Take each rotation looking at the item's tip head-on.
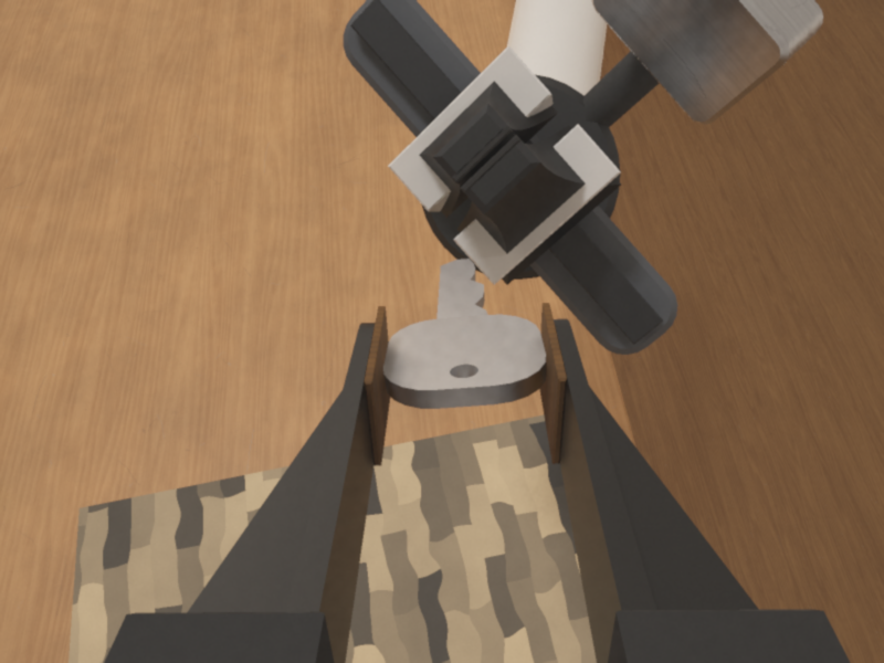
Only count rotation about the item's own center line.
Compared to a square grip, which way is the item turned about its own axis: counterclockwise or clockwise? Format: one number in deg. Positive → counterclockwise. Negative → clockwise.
-4
